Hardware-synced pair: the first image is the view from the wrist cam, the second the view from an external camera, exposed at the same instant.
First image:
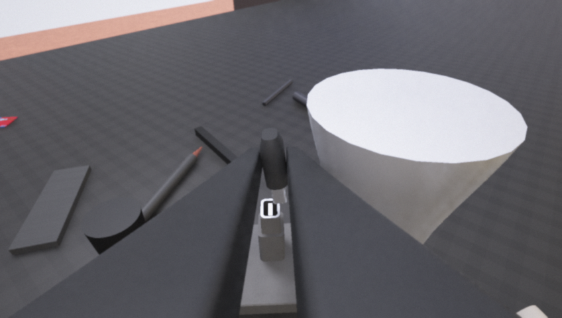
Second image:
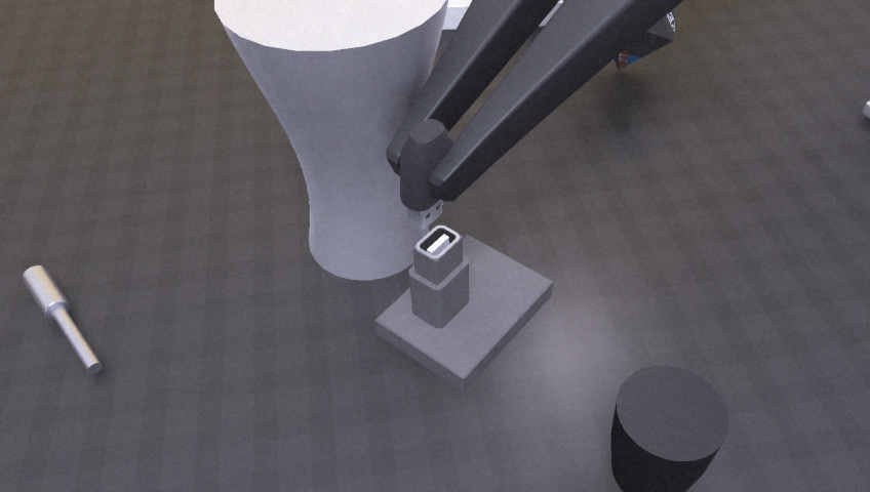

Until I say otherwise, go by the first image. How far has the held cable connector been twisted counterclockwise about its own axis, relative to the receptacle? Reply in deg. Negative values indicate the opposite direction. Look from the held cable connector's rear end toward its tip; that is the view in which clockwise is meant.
-1

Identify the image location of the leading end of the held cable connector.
[280, 196]

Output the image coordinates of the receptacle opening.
[270, 208]

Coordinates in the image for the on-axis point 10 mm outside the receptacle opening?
[269, 193]

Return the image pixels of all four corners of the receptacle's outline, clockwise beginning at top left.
[263, 200], [277, 200], [277, 215], [262, 216]

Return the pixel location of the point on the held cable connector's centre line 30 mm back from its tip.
[271, 146]

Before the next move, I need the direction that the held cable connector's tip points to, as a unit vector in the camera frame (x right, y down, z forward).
[0.12, 0.81, 0.57]

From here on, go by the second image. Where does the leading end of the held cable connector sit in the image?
[424, 217]

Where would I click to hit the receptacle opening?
[437, 241]

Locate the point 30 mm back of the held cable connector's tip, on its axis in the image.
[426, 148]

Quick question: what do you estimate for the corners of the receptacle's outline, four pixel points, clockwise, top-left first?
[417, 246], [440, 226], [458, 236], [435, 257]

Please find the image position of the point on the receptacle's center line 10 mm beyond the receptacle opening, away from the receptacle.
[436, 219]

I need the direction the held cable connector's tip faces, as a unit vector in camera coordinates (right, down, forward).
[-0.04, 0.62, 0.78]

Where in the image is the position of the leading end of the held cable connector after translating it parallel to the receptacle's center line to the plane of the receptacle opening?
[425, 234]

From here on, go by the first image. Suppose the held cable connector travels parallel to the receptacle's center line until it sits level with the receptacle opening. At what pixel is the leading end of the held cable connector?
[280, 207]

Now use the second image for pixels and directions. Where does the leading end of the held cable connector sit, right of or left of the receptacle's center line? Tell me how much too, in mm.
left, 4 mm

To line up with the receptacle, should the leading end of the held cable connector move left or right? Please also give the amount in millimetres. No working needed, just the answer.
right, 4 mm
